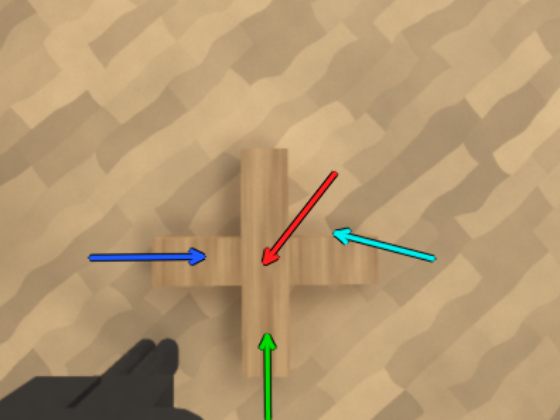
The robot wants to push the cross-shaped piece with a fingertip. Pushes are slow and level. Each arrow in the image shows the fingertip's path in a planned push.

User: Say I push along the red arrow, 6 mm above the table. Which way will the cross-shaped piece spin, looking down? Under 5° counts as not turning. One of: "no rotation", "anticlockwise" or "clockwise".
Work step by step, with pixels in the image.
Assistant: The push goes from [334, 173] to [265, 262].
In the image, it goes mostly down.
The center of mass is at [265, 259].
The push's line passes through the center of mass.
Pushing down, through the center of mass, slides it with almost no turn.
Answer: no rotation
